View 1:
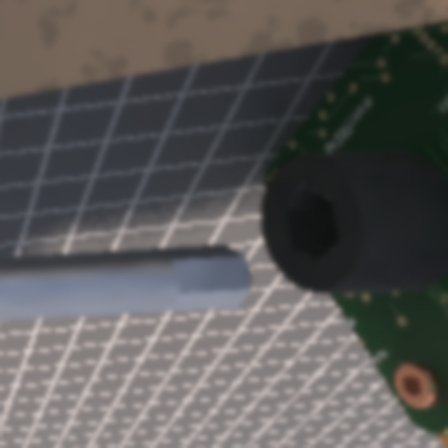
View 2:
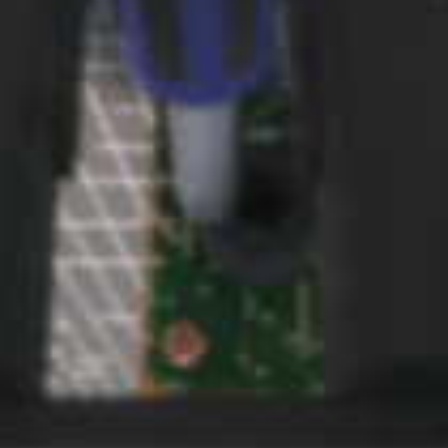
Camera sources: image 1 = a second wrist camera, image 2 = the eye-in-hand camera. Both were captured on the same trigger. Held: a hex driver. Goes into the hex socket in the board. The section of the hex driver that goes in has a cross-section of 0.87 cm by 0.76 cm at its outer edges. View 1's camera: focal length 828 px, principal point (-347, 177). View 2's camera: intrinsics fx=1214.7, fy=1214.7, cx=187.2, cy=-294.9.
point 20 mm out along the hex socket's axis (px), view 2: (267, 145)
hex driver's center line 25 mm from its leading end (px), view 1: (47, 286)
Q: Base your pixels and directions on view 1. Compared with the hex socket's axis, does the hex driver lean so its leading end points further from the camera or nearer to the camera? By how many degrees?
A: nearer, 2°
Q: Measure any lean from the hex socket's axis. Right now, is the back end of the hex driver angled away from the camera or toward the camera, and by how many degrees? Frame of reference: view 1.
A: Away from the camera, 2 degrees
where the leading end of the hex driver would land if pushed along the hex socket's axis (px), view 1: (283, 273)
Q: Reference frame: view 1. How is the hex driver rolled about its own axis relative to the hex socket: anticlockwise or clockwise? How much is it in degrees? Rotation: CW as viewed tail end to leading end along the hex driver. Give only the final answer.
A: anticlockwise, 2°
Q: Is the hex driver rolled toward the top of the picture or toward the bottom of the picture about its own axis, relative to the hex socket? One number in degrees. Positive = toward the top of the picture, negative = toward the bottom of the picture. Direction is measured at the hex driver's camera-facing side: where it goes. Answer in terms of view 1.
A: 2
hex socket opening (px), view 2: (261, 197)
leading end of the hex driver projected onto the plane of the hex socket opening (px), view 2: (207, 211)
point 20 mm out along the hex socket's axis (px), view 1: (152, 230)
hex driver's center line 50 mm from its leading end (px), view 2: (197, 37)
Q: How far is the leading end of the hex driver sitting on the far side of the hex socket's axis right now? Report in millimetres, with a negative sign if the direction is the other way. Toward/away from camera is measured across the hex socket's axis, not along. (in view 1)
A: 5.4
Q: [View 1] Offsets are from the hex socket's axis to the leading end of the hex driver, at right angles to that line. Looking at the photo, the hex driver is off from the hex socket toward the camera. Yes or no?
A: No
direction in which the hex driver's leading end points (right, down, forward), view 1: [1.00, -0.06, -0.04]
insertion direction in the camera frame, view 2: [0.00, 0.66, 0.75]
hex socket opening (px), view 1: (307, 224)
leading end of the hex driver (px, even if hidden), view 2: (207, 195)
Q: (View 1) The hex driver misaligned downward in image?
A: Yes
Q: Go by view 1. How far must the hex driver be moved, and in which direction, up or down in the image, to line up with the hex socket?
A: 6.4 mm up
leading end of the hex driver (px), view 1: (234, 275)
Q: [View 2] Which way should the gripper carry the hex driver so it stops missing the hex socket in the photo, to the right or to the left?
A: It should carry it to the right.
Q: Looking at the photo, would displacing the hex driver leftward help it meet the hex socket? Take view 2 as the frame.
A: No
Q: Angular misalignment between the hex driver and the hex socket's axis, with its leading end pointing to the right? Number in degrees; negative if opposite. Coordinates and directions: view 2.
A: 2
